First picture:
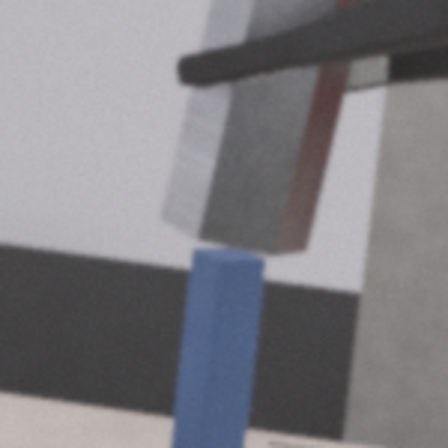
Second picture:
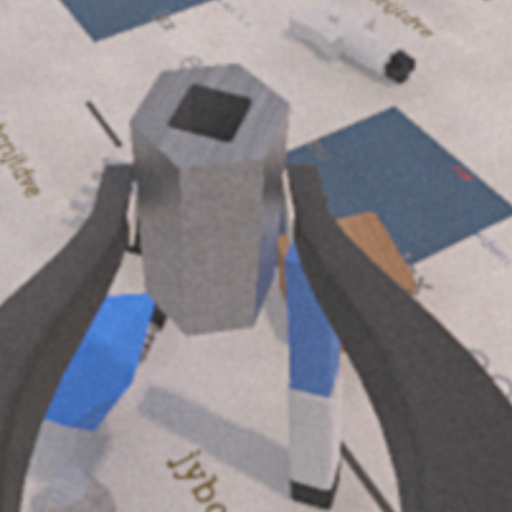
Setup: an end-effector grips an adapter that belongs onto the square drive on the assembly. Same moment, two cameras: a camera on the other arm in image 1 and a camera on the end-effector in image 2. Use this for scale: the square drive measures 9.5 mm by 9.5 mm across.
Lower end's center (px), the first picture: [233, 236]
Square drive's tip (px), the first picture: [229, 253]
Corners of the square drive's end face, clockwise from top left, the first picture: [191, 248], [237, 247], [267, 259], [220, 261]
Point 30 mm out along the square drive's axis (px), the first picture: [249, 79]
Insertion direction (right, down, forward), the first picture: [-0.12, 0.99, 0.08]
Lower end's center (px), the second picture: [210, 285]
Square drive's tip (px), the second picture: [314, 247]
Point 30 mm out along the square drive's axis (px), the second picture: [313, 129]
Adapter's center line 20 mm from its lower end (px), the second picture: [210, 213]
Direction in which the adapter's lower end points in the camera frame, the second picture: [0.00, 0.66, 0.75]
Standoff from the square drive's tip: 7.7 mm
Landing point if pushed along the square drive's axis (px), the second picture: [214, 312]
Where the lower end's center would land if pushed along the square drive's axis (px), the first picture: [227, 286]
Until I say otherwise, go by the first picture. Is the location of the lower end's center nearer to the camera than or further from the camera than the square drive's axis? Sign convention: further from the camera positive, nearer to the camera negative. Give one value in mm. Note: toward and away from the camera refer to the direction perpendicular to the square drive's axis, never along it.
-24.7
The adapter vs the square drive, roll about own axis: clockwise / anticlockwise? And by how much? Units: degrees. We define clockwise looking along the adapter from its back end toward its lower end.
1° clockwise
